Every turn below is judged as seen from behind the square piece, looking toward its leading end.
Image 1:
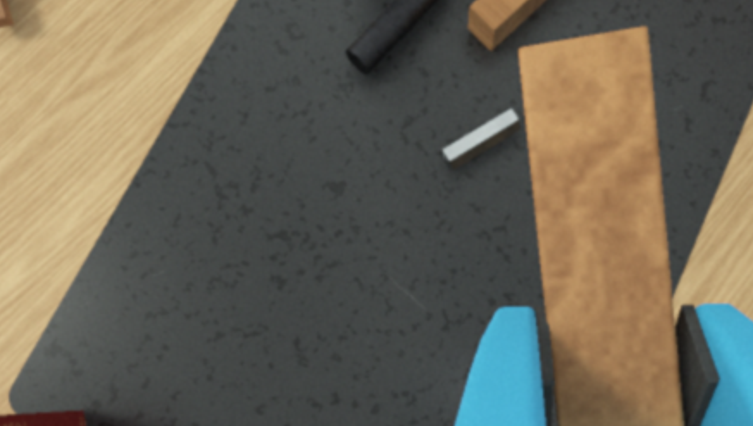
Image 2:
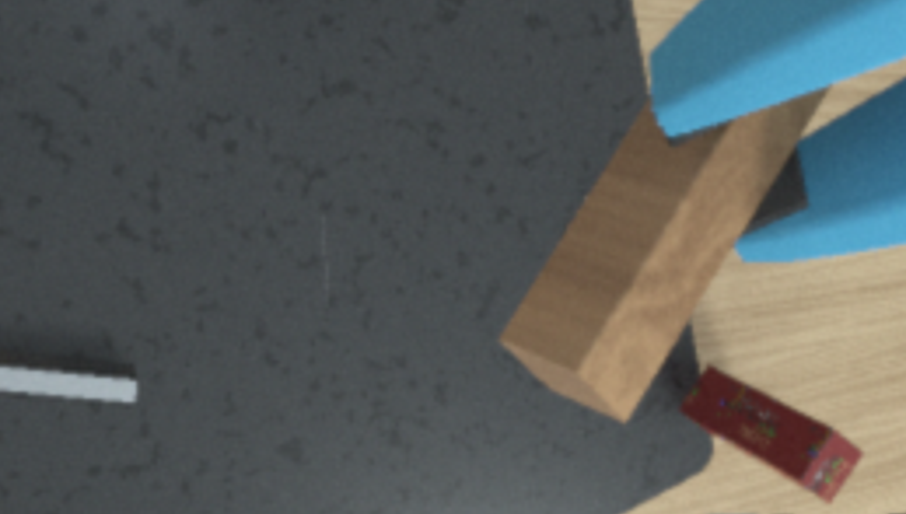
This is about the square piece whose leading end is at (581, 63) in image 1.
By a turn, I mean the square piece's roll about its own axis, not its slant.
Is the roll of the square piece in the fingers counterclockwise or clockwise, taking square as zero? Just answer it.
counterclockwise
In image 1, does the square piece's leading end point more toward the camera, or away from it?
away
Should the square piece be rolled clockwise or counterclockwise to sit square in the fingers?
clockwise
